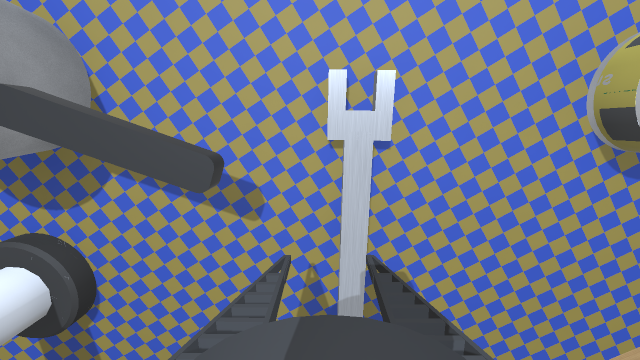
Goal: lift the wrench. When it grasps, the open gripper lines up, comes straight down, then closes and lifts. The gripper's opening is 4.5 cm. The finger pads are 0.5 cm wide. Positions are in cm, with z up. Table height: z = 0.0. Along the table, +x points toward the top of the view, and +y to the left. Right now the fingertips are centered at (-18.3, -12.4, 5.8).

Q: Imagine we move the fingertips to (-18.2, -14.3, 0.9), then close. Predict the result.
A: It's held firmly, and lifts cleanly.

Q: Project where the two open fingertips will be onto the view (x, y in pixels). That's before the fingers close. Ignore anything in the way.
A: (323, 226) and (381, 225)
